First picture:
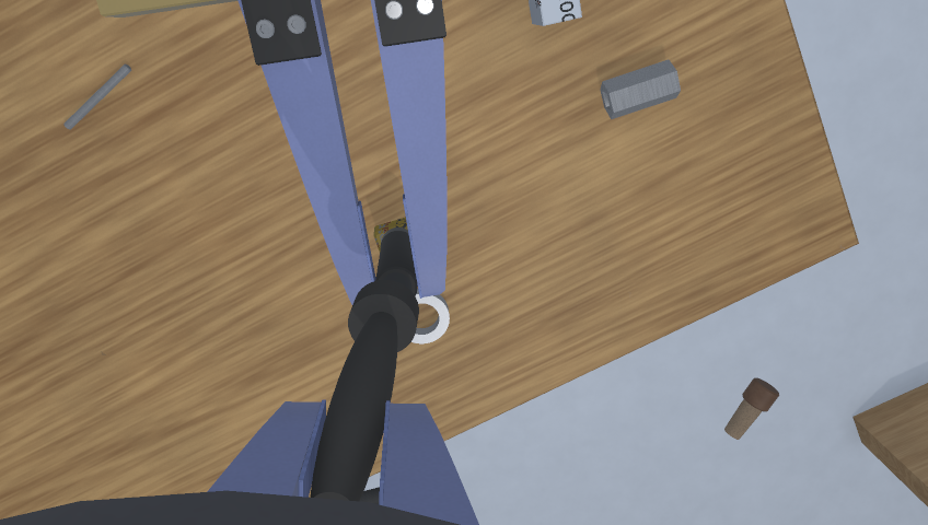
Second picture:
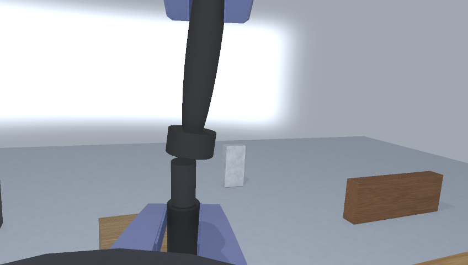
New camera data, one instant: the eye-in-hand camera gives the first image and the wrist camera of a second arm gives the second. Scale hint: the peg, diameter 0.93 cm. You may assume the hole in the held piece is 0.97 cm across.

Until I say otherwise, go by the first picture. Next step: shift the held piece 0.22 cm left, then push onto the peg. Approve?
Not yet. That move goes the wrong way. Swing the held piece's tail end 5 degrees right and 8 degrees closer to the camera, pivoting on its leading end. Move the held piece 0.22 cm right. Then guide it straight on.
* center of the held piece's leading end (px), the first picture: [386, 309]
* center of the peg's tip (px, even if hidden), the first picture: [395, 305]
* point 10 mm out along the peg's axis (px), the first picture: [394, 318]
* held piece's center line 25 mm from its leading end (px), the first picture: [373, 357]
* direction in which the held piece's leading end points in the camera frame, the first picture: [0.02, -0.38, 0.92]
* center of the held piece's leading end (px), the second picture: [189, 153]
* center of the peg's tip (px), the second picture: [183, 161]
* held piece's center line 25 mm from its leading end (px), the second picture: [198, 85]
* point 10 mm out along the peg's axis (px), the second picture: [183, 135]
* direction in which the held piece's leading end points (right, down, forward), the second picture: [-0.15, 0.98, 0.15]
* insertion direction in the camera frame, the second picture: [-0.04, 0.96, 0.27]
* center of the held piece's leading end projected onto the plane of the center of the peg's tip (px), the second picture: [189, 161]
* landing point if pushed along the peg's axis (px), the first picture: [386, 305]
